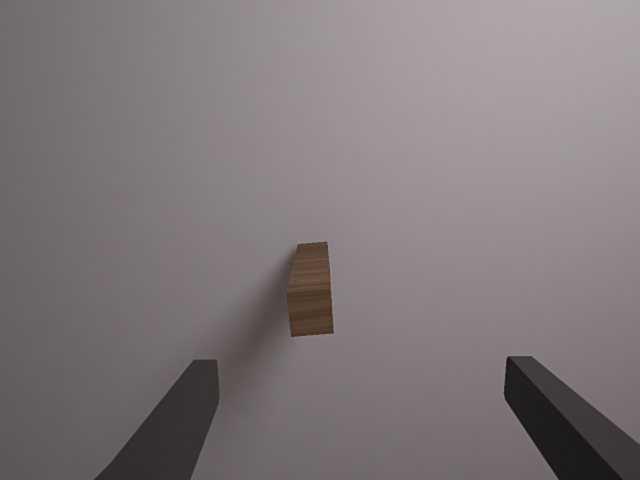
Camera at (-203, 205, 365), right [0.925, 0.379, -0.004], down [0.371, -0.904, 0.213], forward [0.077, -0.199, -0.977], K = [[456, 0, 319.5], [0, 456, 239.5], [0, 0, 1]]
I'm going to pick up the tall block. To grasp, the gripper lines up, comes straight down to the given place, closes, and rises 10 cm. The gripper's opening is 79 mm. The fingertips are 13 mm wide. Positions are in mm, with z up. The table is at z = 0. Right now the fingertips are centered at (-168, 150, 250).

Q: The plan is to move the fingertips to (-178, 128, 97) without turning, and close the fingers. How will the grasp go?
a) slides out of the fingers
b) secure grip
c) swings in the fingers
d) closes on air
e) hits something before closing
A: b
